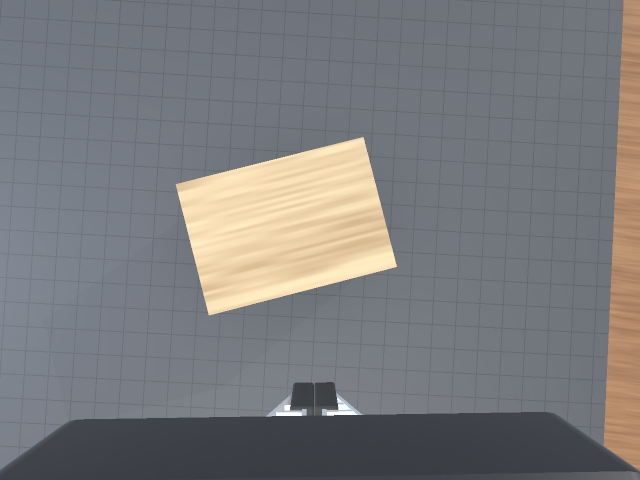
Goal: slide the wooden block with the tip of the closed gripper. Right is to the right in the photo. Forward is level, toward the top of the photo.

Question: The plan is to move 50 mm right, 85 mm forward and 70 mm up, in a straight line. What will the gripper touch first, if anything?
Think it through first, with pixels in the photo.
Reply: Path of the gripper's tip: (314, 391) to (531, 123)
Height above the table: 25 mm to 95 mm
Nothing is in the way.
Answer: Nothing

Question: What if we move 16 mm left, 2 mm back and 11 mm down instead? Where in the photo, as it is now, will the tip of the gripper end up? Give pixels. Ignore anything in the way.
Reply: (276, 388)

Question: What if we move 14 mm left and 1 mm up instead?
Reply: (279, 392)

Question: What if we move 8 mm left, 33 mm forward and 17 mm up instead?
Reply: (291, 313)

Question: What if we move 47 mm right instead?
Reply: (433, 390)

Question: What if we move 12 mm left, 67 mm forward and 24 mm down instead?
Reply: (286, 223)
